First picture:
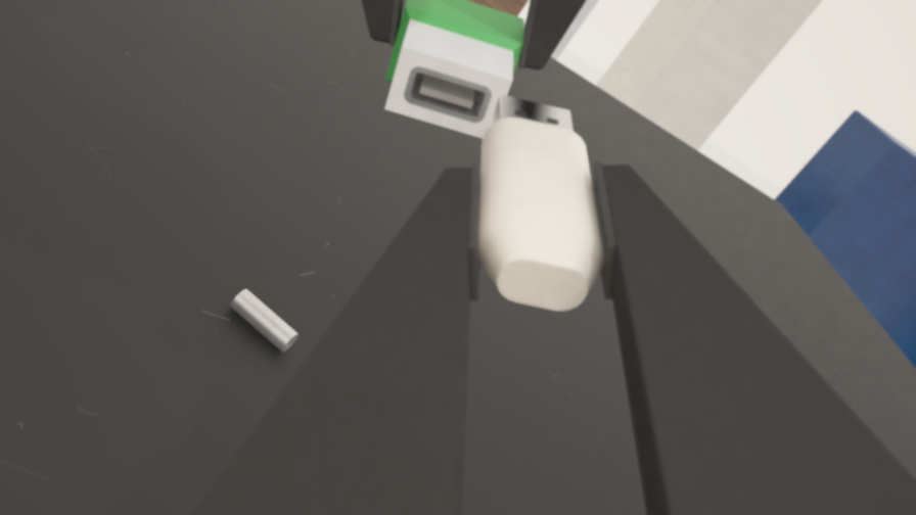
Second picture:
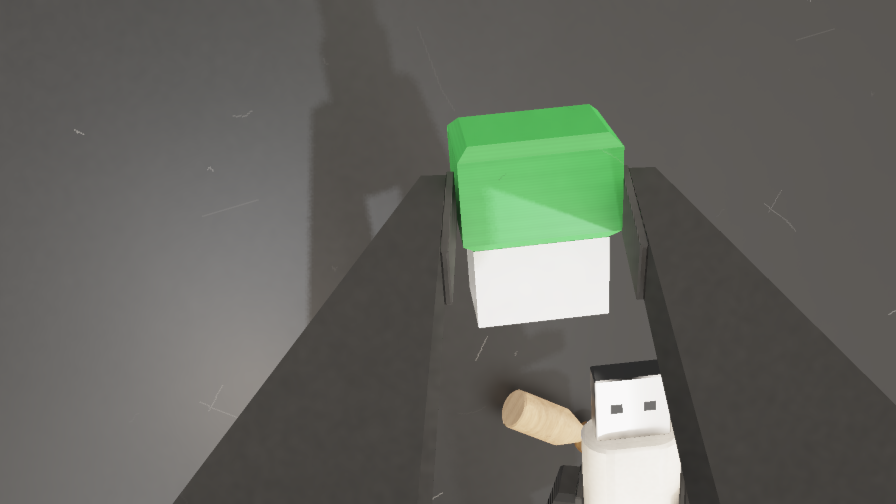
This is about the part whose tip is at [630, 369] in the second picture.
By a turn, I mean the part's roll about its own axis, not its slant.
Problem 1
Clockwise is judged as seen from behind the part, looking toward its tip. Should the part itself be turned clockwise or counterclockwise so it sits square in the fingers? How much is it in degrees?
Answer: 15.8 degrees counterclockwise
